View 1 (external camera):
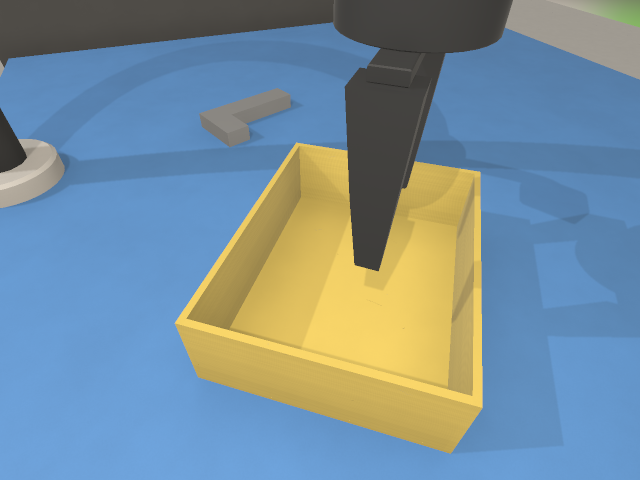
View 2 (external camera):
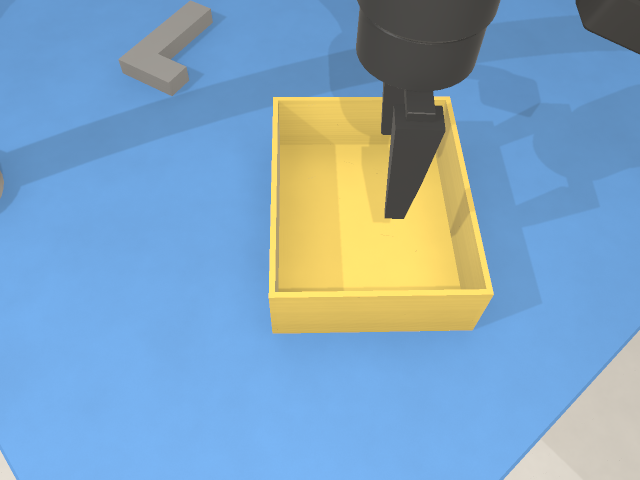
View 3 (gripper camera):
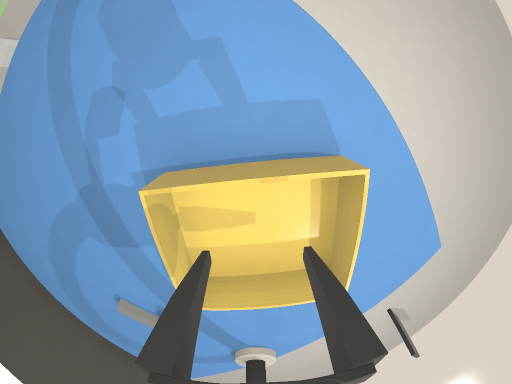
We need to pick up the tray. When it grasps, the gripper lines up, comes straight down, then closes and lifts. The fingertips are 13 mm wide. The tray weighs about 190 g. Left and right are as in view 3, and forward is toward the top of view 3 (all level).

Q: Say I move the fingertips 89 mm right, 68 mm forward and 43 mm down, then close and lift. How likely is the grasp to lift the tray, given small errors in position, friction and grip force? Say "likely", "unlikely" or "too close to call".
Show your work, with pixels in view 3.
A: Open fingertips: [316, 158] and [383, 159]
Their height above the table: 22 mm
Way in: a finger hits the tray at [325, 174].
Answer: unlikely

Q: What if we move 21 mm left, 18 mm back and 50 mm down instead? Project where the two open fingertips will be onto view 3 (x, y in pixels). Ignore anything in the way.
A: [201, 238] and [270, 237]

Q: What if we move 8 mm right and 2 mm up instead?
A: [220, 257] and [314, 252]
